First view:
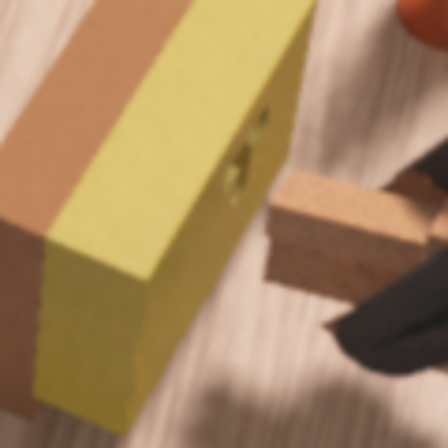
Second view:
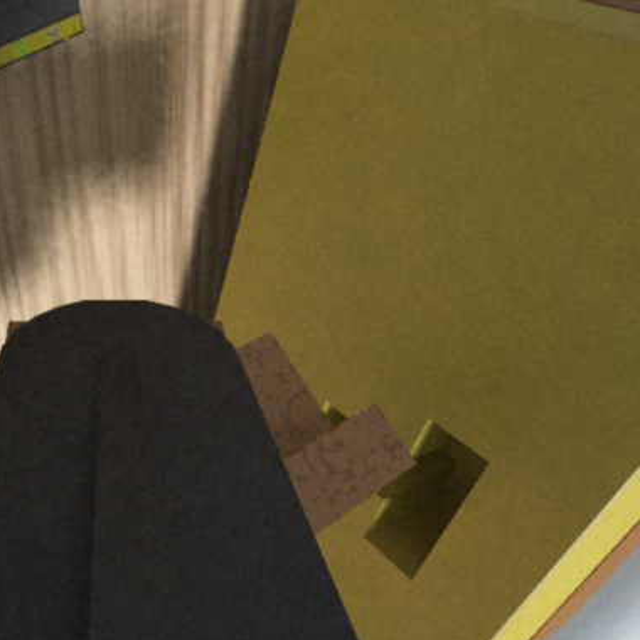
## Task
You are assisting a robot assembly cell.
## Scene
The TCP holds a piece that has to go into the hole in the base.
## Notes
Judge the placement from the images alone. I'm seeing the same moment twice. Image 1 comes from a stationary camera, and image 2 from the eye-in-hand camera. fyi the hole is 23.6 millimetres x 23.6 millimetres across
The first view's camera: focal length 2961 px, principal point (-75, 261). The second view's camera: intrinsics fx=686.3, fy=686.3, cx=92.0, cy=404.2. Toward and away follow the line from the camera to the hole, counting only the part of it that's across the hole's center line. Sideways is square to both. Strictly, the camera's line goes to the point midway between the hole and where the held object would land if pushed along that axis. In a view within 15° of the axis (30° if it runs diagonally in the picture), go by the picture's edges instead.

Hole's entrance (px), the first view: (244, 164)
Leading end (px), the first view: (273, 231)
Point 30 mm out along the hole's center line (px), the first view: (366, 215)
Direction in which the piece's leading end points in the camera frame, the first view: [-0.93, -0.26, 0.28]
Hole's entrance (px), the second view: (378, 469)
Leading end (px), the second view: (304, 414)
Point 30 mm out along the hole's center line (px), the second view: (217, 542)
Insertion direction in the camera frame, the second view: [0.85, -0.26, 0.46]
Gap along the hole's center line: 12.1 mm
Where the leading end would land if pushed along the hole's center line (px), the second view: (365, 391)
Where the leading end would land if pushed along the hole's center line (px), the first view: (224, 211)

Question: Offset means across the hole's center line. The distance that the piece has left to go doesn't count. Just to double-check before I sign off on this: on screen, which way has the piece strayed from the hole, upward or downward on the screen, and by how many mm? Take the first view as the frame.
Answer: Downward, 11.5 mm

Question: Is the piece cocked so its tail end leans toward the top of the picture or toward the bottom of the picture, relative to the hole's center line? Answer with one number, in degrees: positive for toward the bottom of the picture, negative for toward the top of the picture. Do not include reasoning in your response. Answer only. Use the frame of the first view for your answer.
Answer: -8

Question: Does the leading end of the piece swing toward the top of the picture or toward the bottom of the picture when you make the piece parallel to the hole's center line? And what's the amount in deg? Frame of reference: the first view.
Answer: Up, 8°

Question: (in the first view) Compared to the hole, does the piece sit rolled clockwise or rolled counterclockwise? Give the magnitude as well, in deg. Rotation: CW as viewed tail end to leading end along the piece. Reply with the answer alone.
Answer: Clockwise, 30°

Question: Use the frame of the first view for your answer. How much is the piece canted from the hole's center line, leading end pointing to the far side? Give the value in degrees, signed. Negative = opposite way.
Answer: 1
